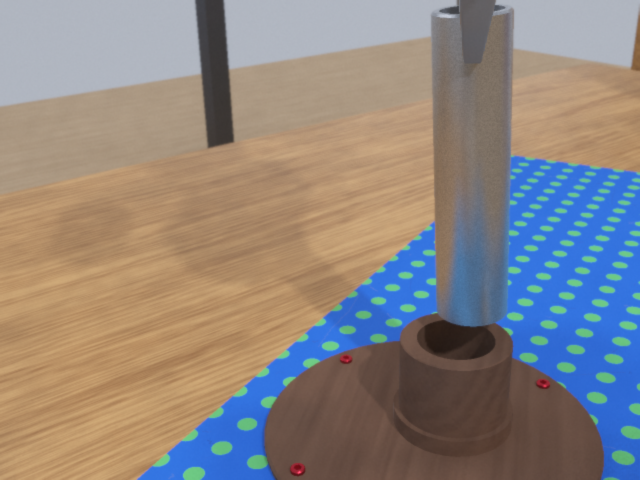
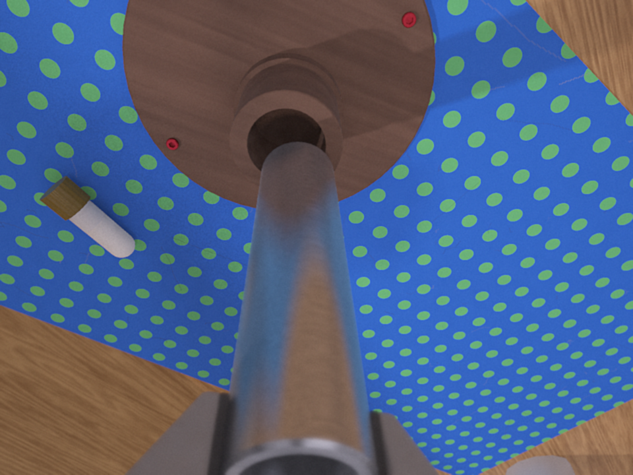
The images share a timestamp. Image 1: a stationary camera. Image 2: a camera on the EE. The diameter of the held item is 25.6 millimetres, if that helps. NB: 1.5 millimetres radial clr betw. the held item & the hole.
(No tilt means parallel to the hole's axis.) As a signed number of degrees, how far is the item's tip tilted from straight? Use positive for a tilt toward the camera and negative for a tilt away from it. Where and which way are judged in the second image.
-3°
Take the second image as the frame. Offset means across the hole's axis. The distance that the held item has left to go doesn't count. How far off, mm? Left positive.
-4.4 mm
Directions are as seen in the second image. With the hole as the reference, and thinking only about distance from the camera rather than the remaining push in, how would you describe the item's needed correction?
Closer to the camera
